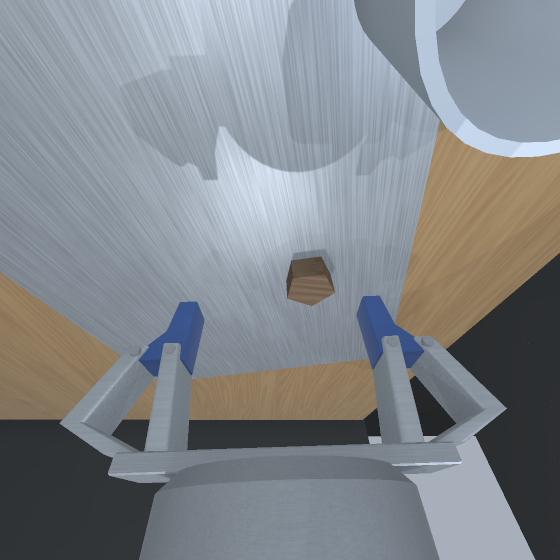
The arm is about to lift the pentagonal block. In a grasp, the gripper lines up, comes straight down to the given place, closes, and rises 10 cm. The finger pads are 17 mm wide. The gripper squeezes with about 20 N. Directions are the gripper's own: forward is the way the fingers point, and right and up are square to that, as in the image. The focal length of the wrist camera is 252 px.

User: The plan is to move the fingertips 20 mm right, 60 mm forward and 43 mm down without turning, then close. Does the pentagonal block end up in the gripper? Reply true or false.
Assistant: false

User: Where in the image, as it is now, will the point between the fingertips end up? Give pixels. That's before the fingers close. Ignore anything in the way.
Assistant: (303, 280)
